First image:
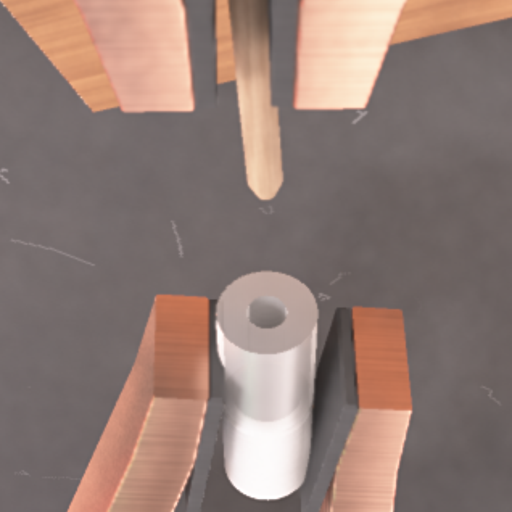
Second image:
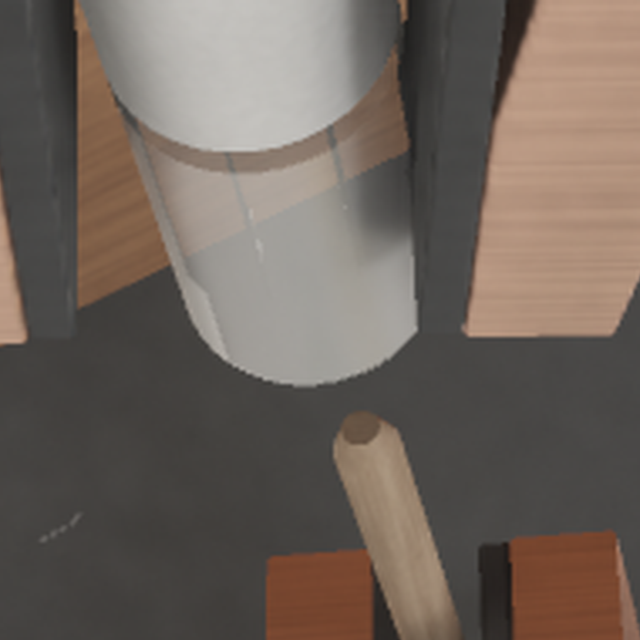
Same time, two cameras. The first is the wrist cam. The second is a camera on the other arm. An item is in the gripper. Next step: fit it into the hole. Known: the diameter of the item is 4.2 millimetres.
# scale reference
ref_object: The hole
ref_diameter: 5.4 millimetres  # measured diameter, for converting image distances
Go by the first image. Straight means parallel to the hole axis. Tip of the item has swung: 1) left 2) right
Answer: 2
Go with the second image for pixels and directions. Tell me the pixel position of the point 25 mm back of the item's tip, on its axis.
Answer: (422, 608)
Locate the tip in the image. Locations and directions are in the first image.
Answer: (266, 191)
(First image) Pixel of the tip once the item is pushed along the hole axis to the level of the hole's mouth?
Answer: (266, 300)
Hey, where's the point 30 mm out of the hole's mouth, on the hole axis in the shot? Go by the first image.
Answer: (266, 163)
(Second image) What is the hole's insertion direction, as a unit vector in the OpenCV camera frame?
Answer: [-0.12, -0.32, -0.94]
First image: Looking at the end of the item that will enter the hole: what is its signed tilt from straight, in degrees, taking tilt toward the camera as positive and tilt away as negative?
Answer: -3°
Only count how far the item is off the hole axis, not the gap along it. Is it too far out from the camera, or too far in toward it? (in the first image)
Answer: Too far out from the camera, 1.9 mm.
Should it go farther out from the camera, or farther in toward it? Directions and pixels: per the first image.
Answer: Farther in toward the camera, 1.9 mm.
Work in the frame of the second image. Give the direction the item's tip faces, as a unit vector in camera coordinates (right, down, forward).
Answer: [-0.17, -0.37, -0.91]
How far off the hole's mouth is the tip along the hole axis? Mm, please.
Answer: 22.6 mm
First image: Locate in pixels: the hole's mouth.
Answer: (267, 312)
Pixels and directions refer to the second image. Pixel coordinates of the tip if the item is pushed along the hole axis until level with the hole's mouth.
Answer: (311, 235)
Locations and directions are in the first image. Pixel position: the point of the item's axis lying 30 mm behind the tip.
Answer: (250, 15)
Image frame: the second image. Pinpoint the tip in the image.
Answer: (360, 427)
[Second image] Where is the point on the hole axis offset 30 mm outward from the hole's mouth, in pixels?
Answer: (374, 508)
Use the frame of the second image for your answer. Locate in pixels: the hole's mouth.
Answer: (311, 267)
